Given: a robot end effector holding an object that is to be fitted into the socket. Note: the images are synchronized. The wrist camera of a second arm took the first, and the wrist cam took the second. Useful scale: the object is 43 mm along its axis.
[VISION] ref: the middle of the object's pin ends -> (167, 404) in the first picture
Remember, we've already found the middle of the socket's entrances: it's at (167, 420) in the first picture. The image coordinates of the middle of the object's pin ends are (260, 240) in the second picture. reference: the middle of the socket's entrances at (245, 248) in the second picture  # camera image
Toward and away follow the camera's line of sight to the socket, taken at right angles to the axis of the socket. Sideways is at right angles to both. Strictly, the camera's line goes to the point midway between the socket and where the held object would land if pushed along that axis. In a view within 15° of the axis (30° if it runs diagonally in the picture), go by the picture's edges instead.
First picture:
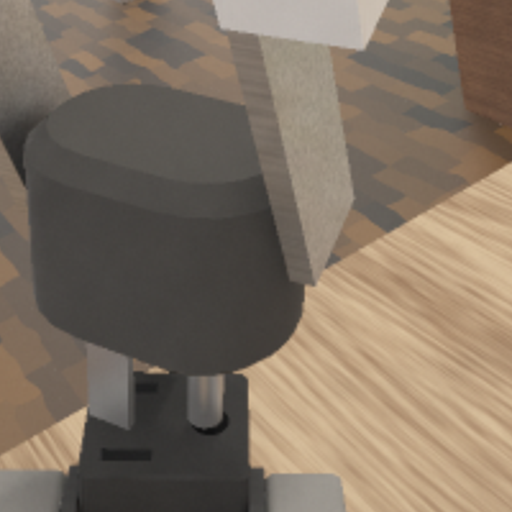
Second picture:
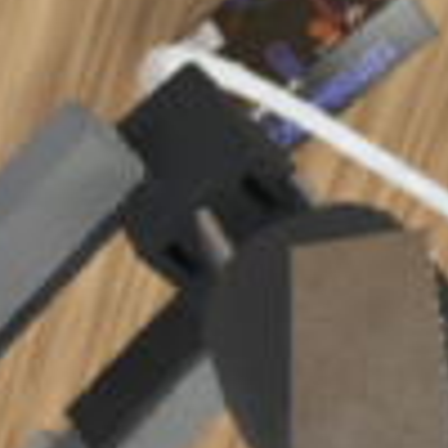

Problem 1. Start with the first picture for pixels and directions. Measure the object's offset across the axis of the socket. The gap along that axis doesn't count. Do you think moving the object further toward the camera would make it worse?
No
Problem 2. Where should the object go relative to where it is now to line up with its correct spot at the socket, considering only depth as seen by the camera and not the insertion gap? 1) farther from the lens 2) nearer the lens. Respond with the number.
2
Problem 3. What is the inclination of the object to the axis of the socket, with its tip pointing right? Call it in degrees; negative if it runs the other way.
-1
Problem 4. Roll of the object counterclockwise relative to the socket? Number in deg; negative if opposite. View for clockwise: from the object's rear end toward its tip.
-26
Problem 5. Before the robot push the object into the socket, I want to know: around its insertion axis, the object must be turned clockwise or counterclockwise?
Counterclockwise
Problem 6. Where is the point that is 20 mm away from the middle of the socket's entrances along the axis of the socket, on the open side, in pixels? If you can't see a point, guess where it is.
(165, 303)
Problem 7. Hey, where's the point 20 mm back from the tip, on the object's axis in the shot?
(167, 286)
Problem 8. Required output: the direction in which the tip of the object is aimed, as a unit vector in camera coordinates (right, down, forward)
[-0.03, 0.90, 0.44]
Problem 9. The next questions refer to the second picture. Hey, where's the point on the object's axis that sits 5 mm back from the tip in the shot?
(275, 263)
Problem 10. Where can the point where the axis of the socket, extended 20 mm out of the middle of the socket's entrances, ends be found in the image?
(304, 344)
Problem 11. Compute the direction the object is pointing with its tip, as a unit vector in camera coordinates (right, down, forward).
[-0.41, -0.41, 0.81]
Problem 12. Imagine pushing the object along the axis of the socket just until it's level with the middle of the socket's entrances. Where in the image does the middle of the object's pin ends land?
(257, 236)
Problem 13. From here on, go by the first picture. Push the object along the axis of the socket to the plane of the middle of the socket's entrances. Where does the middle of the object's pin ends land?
(167, 409)
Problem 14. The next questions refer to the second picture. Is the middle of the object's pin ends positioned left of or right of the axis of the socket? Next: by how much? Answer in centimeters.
0.21 cm right
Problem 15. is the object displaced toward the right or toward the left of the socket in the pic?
toward the right
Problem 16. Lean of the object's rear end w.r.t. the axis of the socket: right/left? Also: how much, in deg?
1° right
